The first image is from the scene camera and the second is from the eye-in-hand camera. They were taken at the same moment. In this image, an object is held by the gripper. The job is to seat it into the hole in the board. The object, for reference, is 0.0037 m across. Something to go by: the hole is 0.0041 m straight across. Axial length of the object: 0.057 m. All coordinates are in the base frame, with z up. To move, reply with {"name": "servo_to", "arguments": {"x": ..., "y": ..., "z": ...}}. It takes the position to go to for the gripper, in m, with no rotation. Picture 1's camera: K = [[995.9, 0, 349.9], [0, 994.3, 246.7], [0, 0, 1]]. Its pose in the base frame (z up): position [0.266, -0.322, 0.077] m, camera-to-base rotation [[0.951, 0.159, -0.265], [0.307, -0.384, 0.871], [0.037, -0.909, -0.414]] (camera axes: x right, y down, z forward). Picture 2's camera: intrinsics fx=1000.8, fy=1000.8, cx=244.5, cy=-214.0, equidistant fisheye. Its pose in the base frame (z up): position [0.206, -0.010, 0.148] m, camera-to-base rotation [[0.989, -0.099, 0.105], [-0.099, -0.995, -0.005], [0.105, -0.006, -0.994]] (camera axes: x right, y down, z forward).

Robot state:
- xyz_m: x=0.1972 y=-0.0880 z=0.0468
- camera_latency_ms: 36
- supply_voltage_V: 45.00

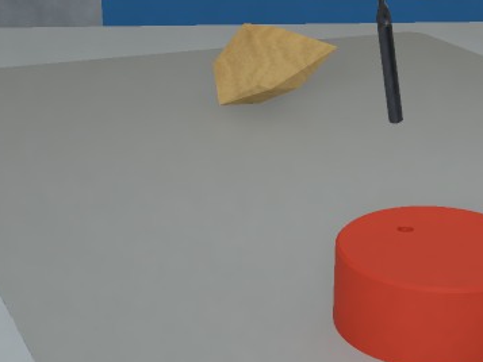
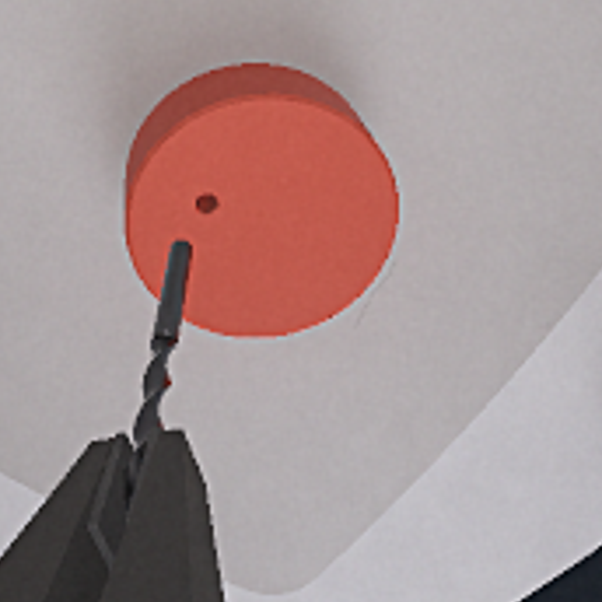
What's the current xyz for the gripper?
x=0.1972 y=-0.0880 z=0.0468
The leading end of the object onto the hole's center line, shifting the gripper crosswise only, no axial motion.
{"name": "servo_to", "arguments": {"x": 0.2026, "y": -0.0928, "z": 0.0468}}
